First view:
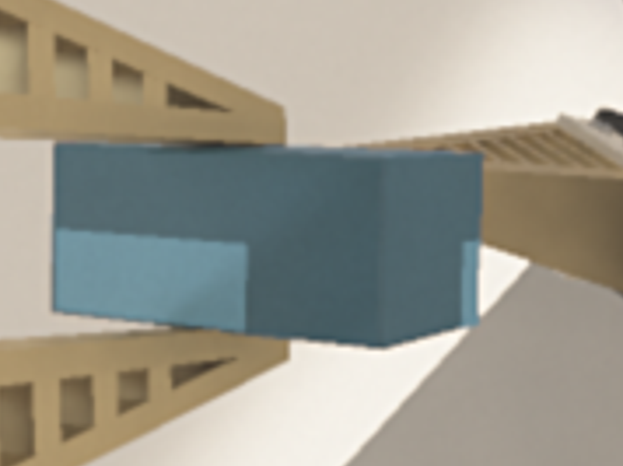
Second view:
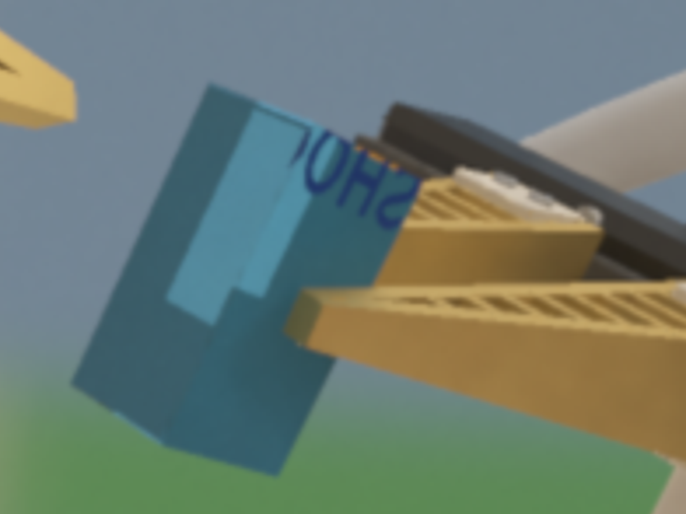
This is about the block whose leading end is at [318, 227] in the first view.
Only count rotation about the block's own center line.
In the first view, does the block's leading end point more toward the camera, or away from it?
away
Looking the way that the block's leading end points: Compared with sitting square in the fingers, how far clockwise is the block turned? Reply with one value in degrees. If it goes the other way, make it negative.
4.6
